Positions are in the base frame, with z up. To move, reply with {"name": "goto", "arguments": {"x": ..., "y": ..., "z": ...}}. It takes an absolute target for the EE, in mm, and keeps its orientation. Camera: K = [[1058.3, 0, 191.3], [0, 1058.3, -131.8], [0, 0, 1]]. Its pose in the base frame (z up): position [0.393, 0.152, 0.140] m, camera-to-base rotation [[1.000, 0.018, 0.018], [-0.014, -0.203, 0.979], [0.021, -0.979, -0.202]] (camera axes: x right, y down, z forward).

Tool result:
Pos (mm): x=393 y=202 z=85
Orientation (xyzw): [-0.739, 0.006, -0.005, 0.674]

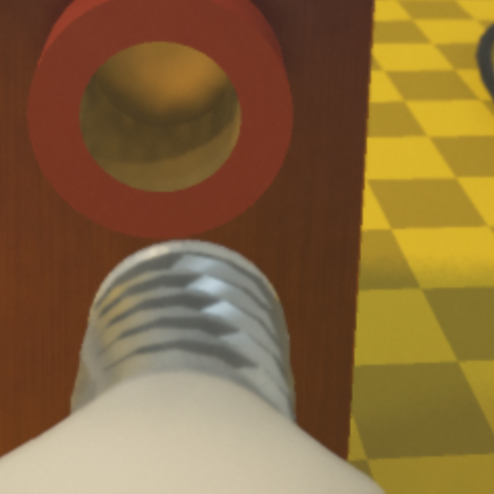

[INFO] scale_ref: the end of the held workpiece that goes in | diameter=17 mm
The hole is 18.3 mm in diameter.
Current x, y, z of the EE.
x=393 y=202 z=85

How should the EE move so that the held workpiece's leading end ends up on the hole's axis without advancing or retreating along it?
{"name": "goto", "arguments": {"x": 390, "y": 202, "z": 89}}

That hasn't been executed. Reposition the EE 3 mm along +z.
{"name": "goto", "arguments": {"x": 393, "y": 202, "z": 88}}
